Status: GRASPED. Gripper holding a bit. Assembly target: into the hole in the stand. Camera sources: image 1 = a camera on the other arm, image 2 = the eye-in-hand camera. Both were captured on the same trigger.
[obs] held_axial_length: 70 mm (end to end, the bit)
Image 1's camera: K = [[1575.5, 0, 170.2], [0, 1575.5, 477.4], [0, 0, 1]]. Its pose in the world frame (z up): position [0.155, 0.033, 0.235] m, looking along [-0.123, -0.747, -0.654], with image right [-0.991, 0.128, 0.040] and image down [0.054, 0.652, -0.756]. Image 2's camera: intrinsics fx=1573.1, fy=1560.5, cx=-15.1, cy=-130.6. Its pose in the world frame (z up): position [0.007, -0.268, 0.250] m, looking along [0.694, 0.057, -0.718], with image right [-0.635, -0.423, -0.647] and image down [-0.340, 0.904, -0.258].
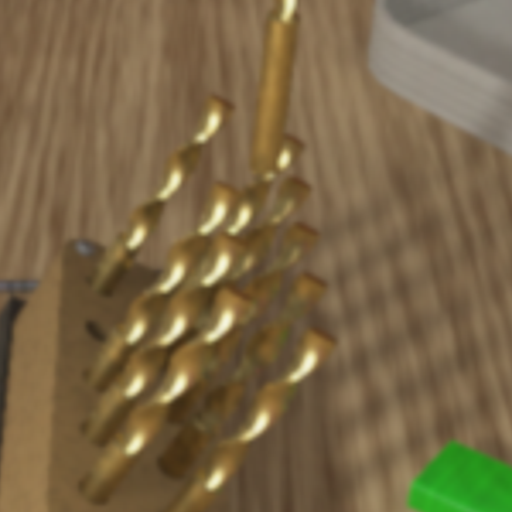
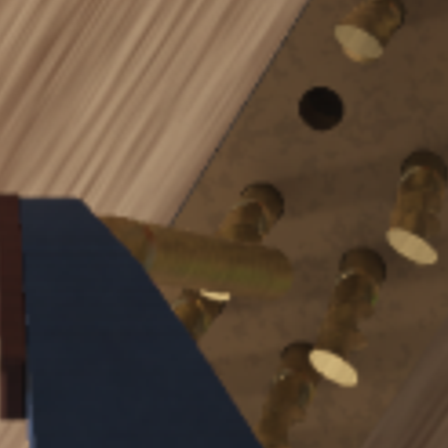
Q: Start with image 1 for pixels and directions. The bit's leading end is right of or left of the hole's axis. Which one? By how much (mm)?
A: right, 9 mm

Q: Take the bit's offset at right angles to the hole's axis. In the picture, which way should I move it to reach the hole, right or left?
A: left

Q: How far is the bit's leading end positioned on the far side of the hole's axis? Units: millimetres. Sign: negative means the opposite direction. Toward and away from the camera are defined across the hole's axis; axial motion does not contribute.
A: -9
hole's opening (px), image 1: (98, 331)
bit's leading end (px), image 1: (264, 170)
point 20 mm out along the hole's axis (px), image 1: (144, 263)
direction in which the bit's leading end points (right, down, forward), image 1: [-0.07, 0.78, 0.62]
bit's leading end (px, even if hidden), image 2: (271, 274)
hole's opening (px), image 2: (321, 108)
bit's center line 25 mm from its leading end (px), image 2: (160, 254)
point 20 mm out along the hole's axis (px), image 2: (308, 126)
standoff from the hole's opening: 56 mm
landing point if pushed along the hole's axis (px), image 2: (316, 190)
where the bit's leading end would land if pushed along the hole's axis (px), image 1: (121, 373)

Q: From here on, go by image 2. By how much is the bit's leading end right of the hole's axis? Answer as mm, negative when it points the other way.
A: -1

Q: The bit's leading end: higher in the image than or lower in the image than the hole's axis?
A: lower

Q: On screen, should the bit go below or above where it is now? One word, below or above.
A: above
